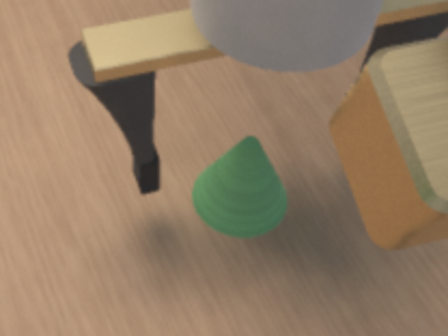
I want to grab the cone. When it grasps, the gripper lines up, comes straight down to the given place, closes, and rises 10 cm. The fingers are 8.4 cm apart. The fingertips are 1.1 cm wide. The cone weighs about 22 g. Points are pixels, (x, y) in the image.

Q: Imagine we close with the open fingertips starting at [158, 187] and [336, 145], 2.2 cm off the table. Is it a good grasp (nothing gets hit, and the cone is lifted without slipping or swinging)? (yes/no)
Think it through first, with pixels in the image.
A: Way in: clear.
The fingers overlap it by 1.8 cm from their tips.
Width at the pads: 2.2 cm
Once gripped, the pads press on it about 25° from head-on.
Weight: about 22 g
Center of mass: [242, 181], 0.0 cm horizontally from the middle of where it's gripped
The pads can hold that.
Answer: yes
